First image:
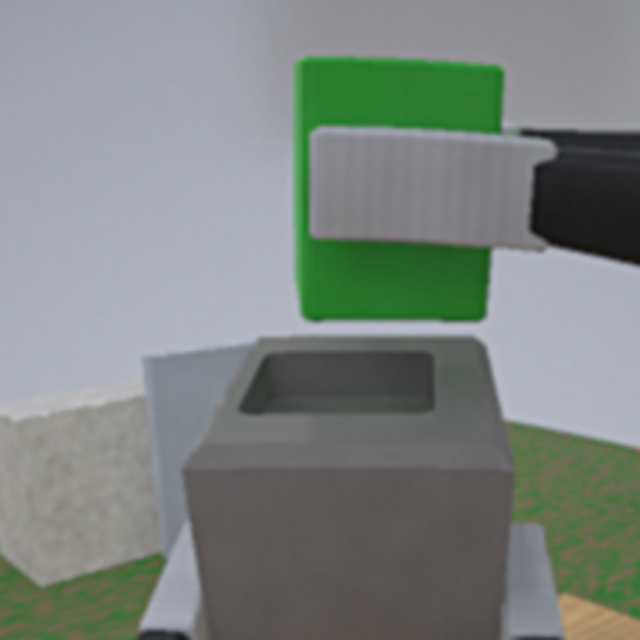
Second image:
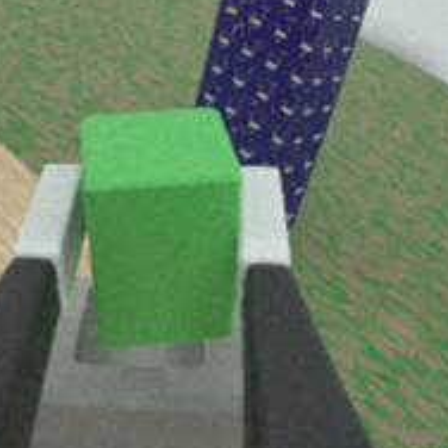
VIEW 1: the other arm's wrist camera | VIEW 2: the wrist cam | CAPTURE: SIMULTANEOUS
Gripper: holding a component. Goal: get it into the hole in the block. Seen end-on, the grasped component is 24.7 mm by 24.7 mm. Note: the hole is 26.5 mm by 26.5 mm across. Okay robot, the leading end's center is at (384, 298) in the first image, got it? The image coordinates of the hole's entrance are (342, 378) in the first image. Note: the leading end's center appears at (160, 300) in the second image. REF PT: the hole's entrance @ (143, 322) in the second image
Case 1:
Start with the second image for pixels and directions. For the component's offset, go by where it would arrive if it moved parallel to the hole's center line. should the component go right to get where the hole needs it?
no

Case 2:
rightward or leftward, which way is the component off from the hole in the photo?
rightward

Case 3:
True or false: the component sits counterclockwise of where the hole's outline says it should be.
True.

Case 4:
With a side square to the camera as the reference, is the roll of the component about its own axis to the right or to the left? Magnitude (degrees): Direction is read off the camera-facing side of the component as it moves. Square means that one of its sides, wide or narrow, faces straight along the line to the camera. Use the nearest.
5° right

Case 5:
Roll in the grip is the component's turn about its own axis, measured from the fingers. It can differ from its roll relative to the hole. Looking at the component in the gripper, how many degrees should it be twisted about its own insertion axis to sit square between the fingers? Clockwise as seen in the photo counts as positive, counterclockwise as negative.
10°

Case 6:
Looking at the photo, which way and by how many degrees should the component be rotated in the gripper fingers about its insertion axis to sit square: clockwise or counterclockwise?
clockwise, 10°

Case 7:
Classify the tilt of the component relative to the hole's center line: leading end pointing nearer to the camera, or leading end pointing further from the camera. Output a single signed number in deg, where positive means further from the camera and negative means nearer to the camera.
+3

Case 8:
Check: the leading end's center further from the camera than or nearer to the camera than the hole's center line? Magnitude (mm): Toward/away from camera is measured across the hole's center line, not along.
6.5 mm nearer

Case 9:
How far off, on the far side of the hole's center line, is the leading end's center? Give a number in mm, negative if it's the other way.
-6.5
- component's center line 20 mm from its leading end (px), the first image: (388, 162)
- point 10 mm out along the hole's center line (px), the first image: (339, 313)
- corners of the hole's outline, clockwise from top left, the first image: (265, 352), (433, 350), (436, 414), (233, 415)
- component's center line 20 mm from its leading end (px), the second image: (158, 215)
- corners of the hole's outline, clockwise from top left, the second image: (89, 282), (207, 286), (204, 369), (70, 363)
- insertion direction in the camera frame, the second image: [0.02, 0.81, 0.59]
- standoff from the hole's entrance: 11.0 mm
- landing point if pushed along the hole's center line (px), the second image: (160, 342)
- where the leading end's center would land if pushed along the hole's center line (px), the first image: (385, 369)

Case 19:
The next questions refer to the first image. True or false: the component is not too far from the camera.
False

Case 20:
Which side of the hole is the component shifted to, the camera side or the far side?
The far side, 3.7 mm.
